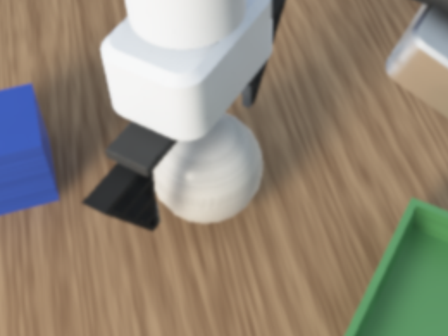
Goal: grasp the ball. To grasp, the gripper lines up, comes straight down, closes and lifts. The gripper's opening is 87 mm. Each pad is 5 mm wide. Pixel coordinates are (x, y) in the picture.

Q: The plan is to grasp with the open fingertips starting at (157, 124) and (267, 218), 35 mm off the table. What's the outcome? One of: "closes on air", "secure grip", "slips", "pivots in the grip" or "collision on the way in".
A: secure grip
